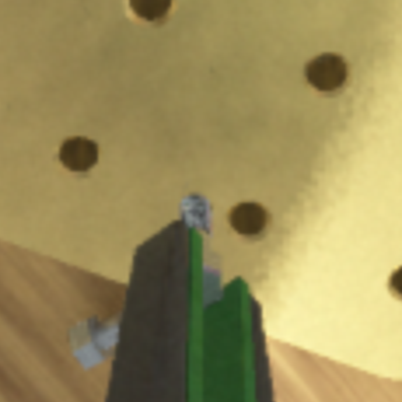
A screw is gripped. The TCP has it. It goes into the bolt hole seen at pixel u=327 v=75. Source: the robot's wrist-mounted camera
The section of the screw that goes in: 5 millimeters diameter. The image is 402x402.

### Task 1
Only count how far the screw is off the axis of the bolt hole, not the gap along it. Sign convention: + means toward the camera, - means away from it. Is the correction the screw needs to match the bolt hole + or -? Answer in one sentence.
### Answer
The correction is +.
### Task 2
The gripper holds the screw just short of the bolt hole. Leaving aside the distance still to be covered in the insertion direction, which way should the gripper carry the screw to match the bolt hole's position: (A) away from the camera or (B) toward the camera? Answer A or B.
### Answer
B
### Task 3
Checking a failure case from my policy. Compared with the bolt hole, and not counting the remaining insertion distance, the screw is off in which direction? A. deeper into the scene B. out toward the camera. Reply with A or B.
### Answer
A
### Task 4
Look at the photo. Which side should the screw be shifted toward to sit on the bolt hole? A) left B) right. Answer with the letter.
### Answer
B
